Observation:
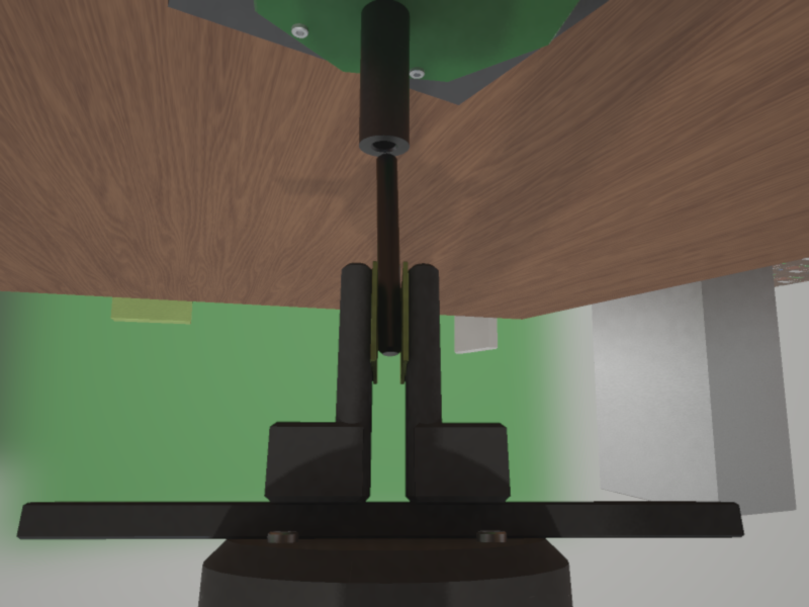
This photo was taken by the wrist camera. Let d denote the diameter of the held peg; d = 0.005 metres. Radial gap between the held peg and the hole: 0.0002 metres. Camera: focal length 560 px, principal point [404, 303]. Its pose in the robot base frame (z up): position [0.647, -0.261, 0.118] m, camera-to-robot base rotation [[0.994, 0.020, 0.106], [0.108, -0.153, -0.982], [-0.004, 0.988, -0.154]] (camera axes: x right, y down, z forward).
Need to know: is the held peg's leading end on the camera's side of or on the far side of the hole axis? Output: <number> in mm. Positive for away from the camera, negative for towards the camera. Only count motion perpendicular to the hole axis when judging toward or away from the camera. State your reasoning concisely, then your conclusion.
Leading end at [386, 157], hole at [384, 146]
Gap along the axis ≈ 2.2 mm
Pushed straight in, it lands at [386, 148]
Its miss has a component of 1.9 px away from the camera
Scale that way ≈ 1.81 px/mm
Offset = 1.9 / 1.81 = 1.0 mm
Answer: 1.0
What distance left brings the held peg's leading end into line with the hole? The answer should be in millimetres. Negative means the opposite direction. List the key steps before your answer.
Leading end at [386, 157], hole at [384, 146]
Gap along the axis ≈ 2.2 mm
Pushed straight in, it lands at [386, 148]
Its miss has a component of 2.7 px right
Scale that way ≈ 4.23 px/mm
Offset = 2.7 / 4.23 = 0.6 mm
Answer: 0.6
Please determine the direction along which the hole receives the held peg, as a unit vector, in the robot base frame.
[0.00, 0.00, -1.00]
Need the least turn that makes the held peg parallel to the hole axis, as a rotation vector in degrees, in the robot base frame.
[13, 0, 0]
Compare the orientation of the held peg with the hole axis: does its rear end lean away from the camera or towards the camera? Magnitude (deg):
13 degrees towards
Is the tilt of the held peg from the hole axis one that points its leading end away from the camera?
yes
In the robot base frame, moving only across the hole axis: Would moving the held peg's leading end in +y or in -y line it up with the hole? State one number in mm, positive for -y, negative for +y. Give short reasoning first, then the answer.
Move right ≈ -0.6 mm, along [1.00, 0.07, 0.00]
Move away from the camera ≈ -1.0 mm, along [0.07, -1.00, 0.00]
y: -0.6 × 0.07 + -1.0 × -1.0 = 1.0 mm
Answer: -1.0
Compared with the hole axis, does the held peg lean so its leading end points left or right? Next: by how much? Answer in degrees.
1 degree left
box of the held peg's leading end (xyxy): [379, 153, 393, 161]
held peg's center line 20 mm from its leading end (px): [388, 231]
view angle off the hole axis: 66 degrees
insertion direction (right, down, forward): [0.00, -0.99, 0.15]
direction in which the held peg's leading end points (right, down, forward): [-0.03, -0.93, 0.37]
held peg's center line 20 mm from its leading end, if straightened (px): [386, 239]
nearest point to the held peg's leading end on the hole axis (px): [384, 155]
